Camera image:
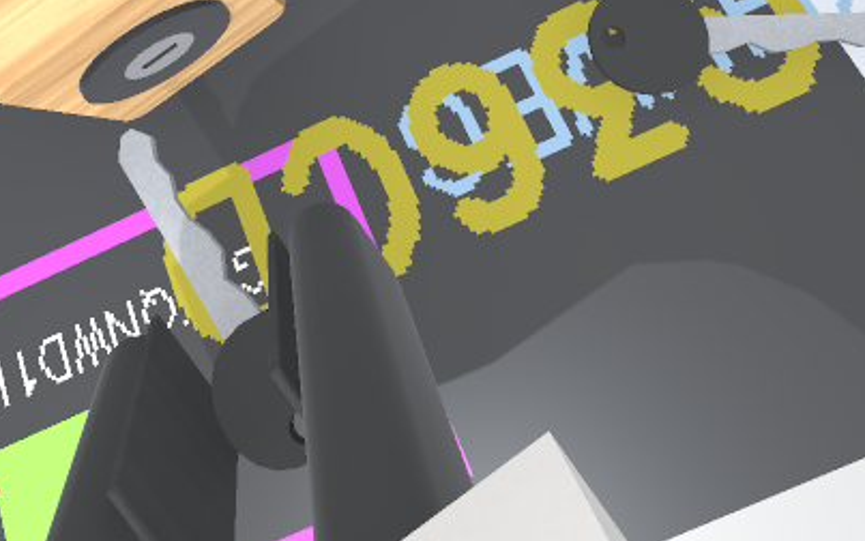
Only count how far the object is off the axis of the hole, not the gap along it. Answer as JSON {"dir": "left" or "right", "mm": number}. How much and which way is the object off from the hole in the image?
{"dir": "left", "mm": 10}
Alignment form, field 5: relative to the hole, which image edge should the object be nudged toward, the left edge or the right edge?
Right edge
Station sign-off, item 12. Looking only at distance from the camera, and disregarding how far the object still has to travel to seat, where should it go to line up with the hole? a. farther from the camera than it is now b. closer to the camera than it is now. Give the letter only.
b
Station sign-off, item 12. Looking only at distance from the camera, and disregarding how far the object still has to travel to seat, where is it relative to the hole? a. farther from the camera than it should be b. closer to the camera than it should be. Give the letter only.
a
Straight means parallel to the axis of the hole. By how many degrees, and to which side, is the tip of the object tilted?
2.7° to the left
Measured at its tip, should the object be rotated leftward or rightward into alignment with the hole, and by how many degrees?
Rightward, 2.7°
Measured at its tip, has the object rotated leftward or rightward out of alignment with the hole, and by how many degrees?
Leftward, 2.7°
